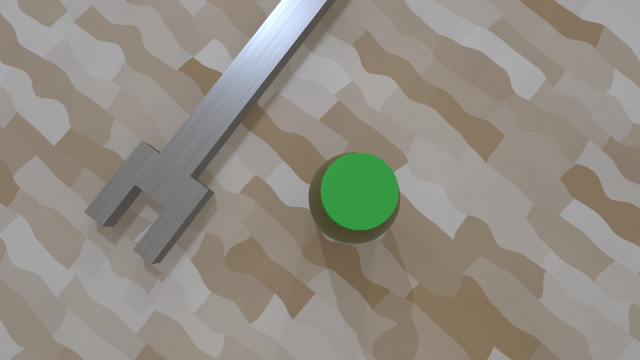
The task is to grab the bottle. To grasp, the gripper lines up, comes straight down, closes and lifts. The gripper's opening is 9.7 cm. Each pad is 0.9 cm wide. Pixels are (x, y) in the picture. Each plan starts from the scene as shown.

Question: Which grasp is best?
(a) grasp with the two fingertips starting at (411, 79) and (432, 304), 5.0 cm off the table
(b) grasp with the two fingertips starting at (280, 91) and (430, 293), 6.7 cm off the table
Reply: (b)

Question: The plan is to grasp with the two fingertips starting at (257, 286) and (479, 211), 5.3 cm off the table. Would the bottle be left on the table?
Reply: Yes

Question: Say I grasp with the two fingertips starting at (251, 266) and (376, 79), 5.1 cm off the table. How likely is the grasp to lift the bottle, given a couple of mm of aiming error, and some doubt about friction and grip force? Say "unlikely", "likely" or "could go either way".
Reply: unlikely

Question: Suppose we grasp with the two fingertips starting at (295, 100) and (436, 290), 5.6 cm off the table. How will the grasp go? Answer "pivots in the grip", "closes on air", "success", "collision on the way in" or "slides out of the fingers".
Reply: success

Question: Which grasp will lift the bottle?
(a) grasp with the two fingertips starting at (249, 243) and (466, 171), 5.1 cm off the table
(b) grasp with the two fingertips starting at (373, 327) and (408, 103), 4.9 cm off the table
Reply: (a)

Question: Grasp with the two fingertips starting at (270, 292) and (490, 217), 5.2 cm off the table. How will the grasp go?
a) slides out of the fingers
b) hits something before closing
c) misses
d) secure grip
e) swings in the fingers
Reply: c
